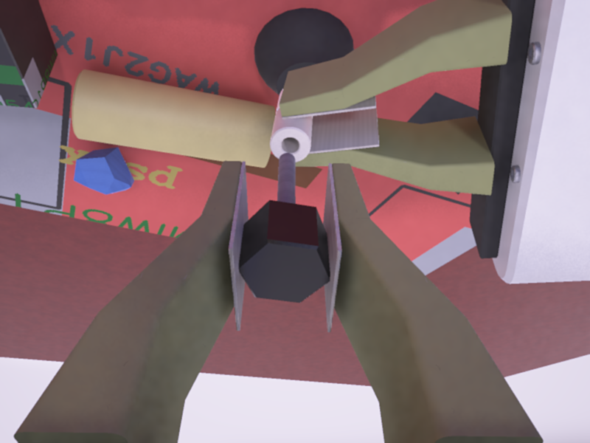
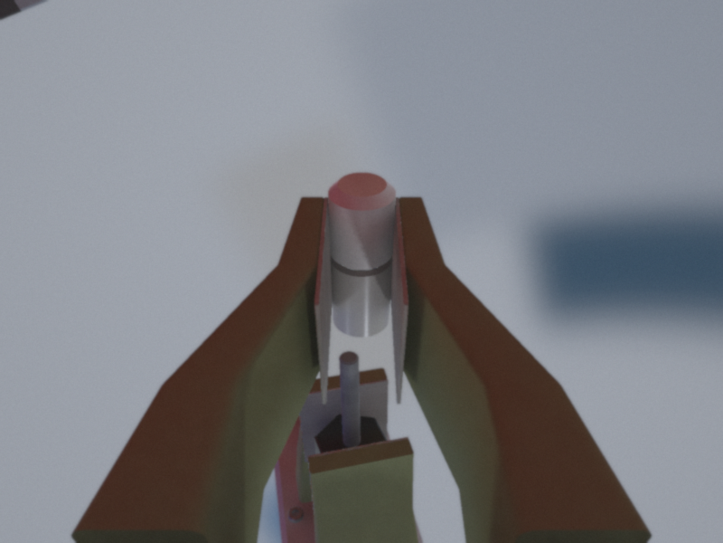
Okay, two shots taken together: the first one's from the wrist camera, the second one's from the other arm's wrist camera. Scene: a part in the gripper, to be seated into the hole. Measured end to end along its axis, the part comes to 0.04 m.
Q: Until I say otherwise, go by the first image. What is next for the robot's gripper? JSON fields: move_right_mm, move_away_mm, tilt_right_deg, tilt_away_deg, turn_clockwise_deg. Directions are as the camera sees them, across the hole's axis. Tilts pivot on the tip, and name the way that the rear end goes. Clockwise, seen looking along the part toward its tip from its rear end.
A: {"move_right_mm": 0.4, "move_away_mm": 2.6, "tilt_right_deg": -4, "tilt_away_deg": 0, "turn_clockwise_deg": 0}
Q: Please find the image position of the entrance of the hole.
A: [290, 145]
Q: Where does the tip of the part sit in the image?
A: [287, 159]
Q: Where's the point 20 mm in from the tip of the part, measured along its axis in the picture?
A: [286, 207]
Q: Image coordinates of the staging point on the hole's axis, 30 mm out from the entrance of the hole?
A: [281, 213]
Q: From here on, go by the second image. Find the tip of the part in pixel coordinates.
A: [348, 356]
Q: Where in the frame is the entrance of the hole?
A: [360, 318]
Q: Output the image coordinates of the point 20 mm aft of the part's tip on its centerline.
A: [351, 418]
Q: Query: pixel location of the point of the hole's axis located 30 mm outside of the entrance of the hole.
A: [360, 410]
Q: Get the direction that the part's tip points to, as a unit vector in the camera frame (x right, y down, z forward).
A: [-0.01, -0.82, -0.57]
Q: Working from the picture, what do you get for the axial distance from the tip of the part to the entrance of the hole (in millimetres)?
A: 11
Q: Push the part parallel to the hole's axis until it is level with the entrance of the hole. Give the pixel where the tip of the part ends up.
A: [348, 319]
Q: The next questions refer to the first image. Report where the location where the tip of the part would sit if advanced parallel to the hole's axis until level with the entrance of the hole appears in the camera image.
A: [290, 137]
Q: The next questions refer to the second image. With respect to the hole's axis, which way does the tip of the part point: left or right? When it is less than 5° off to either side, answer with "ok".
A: ok
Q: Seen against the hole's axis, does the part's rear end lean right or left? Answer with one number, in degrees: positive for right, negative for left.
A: 1
